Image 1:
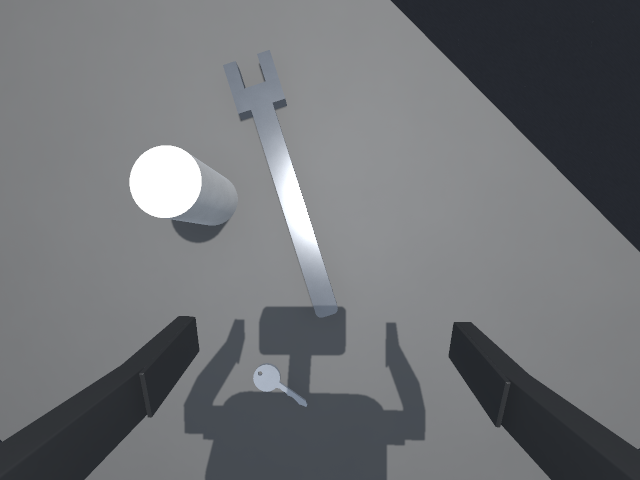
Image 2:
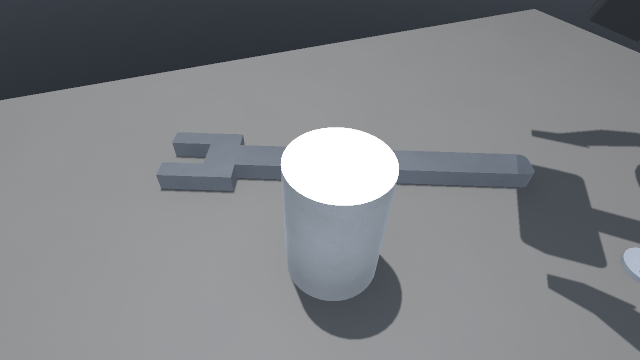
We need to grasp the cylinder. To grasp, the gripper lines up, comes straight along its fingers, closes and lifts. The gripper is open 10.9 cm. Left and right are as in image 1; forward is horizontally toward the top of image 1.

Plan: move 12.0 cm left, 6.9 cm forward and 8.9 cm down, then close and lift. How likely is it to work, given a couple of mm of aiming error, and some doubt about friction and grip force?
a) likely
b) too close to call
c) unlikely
a
